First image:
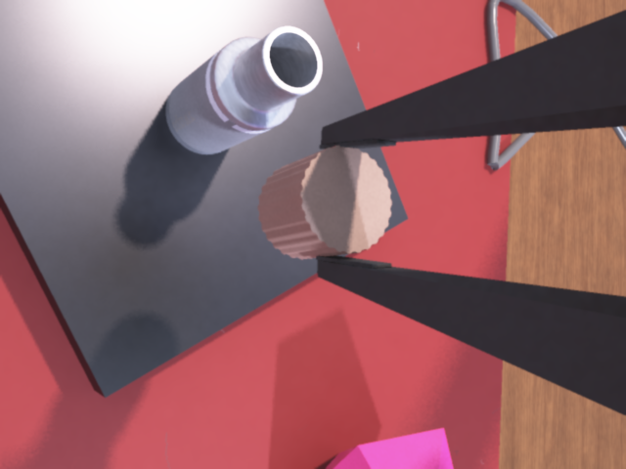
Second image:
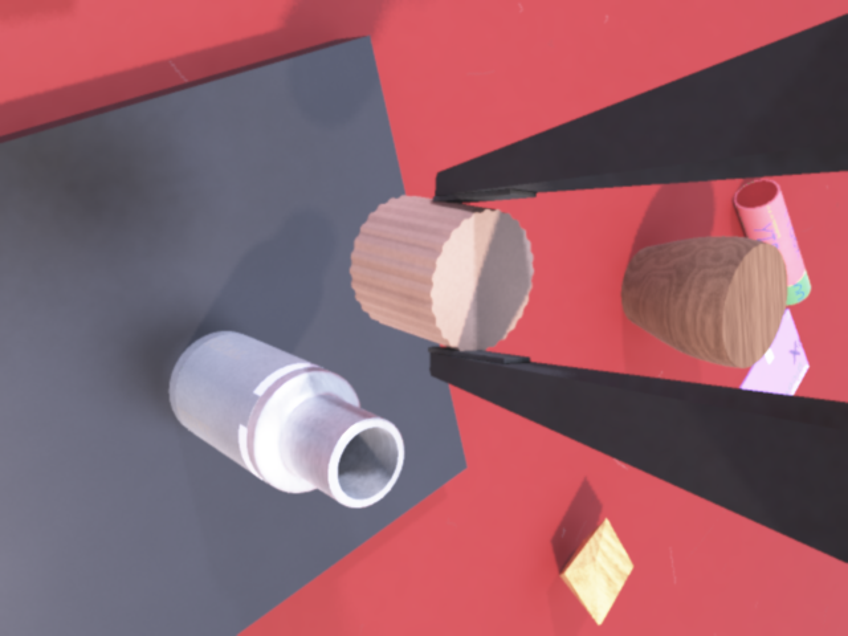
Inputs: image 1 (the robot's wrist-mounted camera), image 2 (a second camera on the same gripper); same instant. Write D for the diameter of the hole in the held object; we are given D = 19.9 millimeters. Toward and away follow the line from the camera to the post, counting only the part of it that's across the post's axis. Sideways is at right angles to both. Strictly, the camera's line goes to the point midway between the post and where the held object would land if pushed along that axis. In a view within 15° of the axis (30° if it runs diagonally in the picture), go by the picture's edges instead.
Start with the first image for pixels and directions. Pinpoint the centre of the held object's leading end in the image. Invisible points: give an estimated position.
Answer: (301, 211)

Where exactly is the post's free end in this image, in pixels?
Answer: (294, 60)

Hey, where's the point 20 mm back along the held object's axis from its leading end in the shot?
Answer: (342, 200)

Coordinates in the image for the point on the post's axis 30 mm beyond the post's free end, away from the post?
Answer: (359, 19)

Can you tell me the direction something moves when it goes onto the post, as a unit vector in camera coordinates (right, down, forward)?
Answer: [-0.53, 0.07, 0.84]

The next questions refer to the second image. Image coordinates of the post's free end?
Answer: (368, 463)

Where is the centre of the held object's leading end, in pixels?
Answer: (402, 261)

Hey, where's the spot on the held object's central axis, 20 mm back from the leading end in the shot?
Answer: (475, 279)

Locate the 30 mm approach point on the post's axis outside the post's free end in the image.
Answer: (470, 518)

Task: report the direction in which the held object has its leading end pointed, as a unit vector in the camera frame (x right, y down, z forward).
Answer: [-0.66, -0.21, 0.72]

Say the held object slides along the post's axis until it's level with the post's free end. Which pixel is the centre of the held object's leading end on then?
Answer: (394, 259)

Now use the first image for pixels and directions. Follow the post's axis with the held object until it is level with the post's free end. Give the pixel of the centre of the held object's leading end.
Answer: (296, 212)

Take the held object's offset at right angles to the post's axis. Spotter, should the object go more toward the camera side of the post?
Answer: No

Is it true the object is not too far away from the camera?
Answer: Yes

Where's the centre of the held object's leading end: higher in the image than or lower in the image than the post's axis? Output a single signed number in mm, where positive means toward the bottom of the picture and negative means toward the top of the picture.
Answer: 38

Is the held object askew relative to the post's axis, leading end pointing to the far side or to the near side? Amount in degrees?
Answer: far side, 1°

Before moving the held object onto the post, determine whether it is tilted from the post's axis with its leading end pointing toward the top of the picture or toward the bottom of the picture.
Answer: down

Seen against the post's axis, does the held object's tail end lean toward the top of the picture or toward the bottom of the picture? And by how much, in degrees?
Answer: up, 2°

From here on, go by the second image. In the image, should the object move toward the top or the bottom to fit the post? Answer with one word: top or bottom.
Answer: bottom
